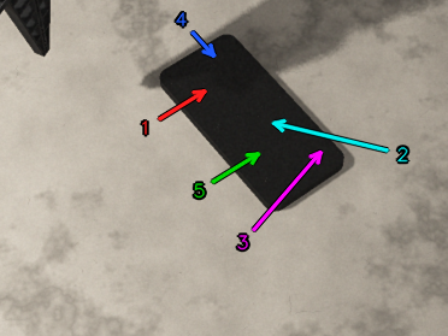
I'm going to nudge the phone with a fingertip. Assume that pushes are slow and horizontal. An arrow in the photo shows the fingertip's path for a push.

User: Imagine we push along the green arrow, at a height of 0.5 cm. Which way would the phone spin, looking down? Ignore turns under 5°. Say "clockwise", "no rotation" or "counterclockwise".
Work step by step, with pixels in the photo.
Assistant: The push goes from [213, 181] to [257, 154].
In the photo, it goes mostly right.
The center of mass is at [250, 119].
The push's line passes below the center of mass.
Pushing right, below the center of mass, turns it counterclockwise.
Answer: counterclockwise
